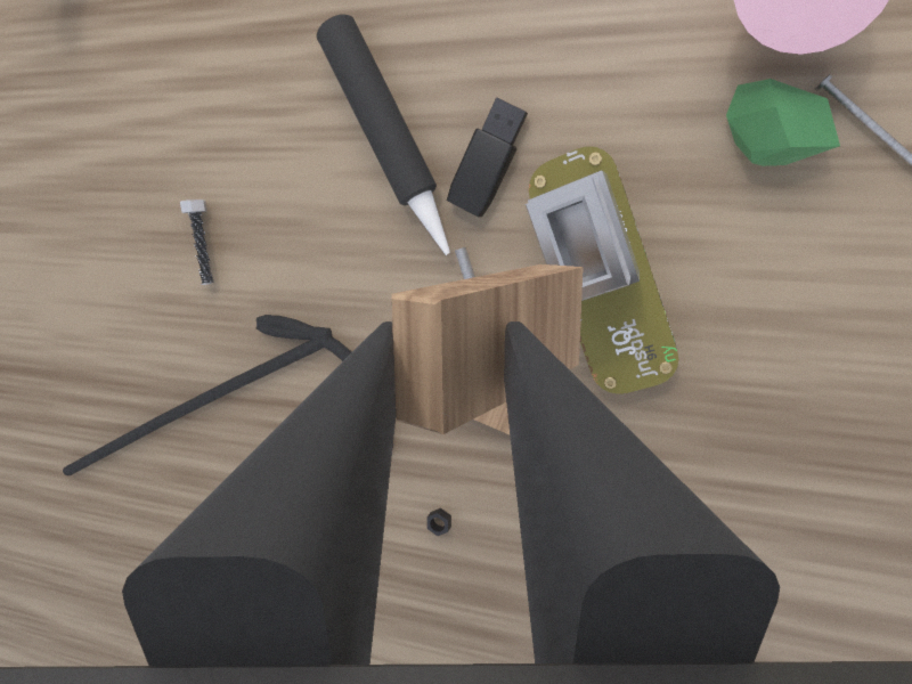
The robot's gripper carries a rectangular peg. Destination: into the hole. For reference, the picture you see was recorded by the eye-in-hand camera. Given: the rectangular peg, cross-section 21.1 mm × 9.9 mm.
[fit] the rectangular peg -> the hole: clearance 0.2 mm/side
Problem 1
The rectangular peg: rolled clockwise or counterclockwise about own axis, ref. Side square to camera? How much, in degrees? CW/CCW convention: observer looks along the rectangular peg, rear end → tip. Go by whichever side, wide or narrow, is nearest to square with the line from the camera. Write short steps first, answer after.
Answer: Across its tip, its midline runs from [559, 357] to [562, 268]
Square to the camera, that would run from [576, 356] to [546, 270]
So it's rolled about 24° clockwise
Answer: Clockwise, 24°

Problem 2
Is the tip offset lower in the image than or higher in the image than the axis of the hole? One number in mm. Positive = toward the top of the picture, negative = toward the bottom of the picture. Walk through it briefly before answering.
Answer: Tip at [561, 313], hole at [576, 244]
Gap along the axis ≈ 39.6 mm
Pushed straight in, it lands at [579, 289]
Its miss has a component of 44.6 px toward the bottom of the picture
Scale that way ≈ 3.6 px/mm
Offset = 44.6 / 3.6 = 12.4 mm
Answer: -12.4

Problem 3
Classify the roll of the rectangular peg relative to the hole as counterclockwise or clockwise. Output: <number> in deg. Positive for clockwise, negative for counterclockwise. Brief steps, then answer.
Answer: Across its tip, its midline runs from [559, 357] to [562, 268]
Matched to the hole, that would run from [574, 357] to [547, 270]
So it's rolled about 21° clockwise
Answer: 21

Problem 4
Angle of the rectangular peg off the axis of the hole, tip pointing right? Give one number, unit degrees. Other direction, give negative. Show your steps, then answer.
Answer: Tip at [561, 313]
30 mm back along its center line: [483, 341]
If it were straight, that would be at [538, 344]
The difference has a component of 57.9 px left
At about 5.63 px/mm, that's 57.9 / 5.63 = 10.3 mm
Its rear end leans asin(10.3 / 30) = 20° that way, so its tip points right
Answer: 20

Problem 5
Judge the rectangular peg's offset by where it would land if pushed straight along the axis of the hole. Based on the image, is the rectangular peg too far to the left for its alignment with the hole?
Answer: No

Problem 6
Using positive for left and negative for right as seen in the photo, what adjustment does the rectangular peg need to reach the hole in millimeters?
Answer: +1.4 mm

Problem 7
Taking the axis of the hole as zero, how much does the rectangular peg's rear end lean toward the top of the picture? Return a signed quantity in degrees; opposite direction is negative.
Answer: -1

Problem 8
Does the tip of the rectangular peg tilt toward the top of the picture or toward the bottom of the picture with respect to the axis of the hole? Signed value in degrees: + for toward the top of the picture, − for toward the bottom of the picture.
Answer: 1
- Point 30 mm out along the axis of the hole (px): [562, 253]
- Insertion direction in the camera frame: [0.29, -0.22, 0.93]
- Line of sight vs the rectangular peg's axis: 29°
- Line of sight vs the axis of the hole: 7°
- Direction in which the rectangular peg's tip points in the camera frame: [0.60, -0.20, 0.77]
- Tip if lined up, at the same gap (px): [556, 256]
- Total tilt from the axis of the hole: 20°
